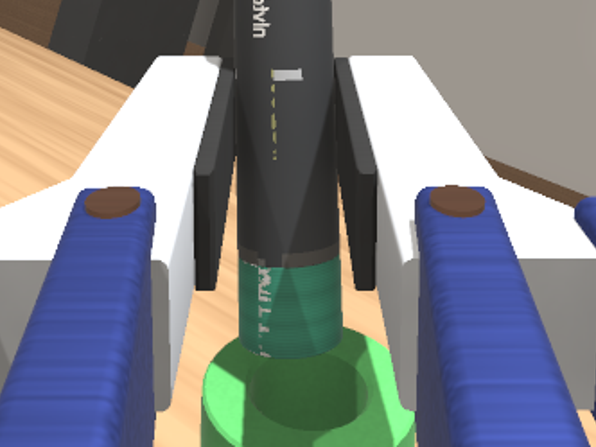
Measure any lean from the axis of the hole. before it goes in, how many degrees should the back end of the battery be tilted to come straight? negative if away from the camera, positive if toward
+11°

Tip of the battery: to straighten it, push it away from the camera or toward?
Away

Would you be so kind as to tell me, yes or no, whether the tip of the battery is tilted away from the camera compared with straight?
No

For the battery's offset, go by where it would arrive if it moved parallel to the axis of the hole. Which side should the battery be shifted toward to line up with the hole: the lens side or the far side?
the lens side

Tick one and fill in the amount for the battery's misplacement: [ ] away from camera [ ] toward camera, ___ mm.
Away from camera, 4.0 mm

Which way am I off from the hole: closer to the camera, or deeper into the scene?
Deeper into the scene.

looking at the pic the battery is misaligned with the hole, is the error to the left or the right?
to the left

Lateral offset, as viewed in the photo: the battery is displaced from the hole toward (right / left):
Left

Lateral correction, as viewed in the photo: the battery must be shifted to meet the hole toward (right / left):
Right

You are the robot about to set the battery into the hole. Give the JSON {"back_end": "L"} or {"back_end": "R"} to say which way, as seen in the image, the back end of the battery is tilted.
{"back_end": "L"}
